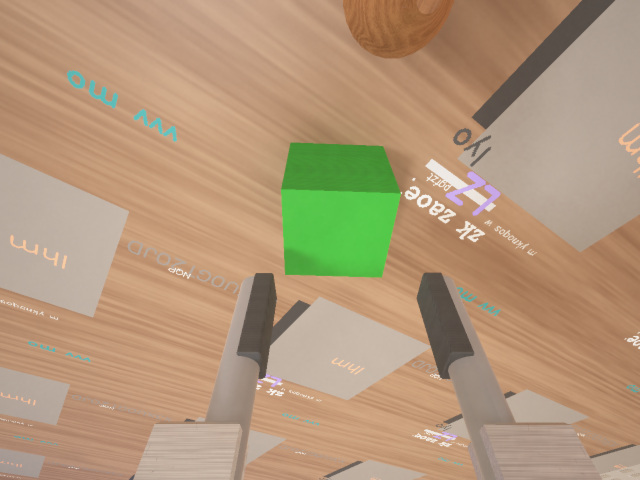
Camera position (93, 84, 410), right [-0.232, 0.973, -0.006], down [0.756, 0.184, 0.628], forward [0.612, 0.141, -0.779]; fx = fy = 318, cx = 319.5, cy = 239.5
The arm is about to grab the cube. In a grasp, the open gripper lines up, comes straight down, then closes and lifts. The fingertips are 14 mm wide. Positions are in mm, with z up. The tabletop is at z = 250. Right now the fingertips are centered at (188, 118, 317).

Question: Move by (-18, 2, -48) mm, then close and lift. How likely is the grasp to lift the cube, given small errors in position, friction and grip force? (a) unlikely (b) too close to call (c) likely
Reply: a

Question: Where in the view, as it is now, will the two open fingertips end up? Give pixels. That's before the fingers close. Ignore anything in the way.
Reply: (295, 193) and (415, 192)

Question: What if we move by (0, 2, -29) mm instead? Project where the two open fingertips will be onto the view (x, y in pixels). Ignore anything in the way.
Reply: (286, 243) and (409, 242)

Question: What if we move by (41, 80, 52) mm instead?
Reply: (439, 476) and (587, 477)

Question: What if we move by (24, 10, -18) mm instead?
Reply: (290, 294) and (408, 294)

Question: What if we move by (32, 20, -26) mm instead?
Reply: (308, 295) and (417, 295)

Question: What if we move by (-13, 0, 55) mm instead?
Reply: (258, 406) and (490, 406)

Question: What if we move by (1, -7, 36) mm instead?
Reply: (241, 364) and (423, 364)

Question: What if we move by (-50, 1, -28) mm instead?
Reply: (305, 151) and (459, 150)

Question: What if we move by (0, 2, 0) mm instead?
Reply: (280, 286) and (423, 286)
